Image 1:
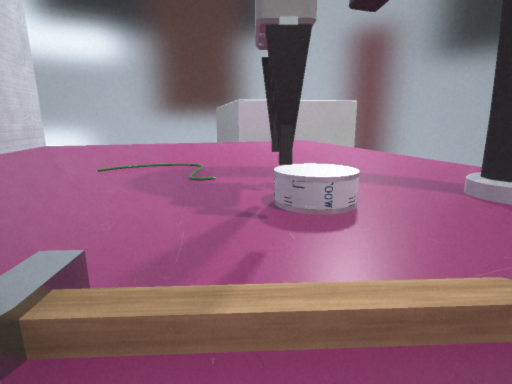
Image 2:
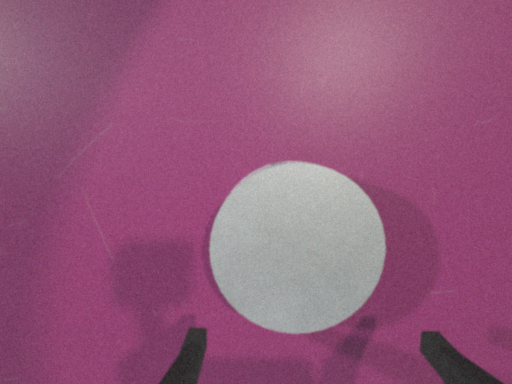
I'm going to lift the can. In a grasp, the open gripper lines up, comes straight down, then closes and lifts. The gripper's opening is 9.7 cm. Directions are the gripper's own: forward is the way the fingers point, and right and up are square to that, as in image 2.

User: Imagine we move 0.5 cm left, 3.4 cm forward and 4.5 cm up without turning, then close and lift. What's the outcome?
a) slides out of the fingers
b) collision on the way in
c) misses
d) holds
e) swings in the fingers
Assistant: d

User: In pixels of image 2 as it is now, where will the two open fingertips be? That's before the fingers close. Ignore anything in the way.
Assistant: [206, 224] and [385, 226]

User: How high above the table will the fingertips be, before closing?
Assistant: 1.5 cm

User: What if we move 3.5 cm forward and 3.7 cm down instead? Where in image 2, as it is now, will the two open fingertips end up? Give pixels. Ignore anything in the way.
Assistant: [217, 363] and [385, 366]

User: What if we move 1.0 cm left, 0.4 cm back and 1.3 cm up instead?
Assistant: [183, 315] and [403, 318]

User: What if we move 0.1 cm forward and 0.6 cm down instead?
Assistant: [207, 349] and [417, 352]

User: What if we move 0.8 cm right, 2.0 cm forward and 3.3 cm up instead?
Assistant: [227, 255] and [421, 257]
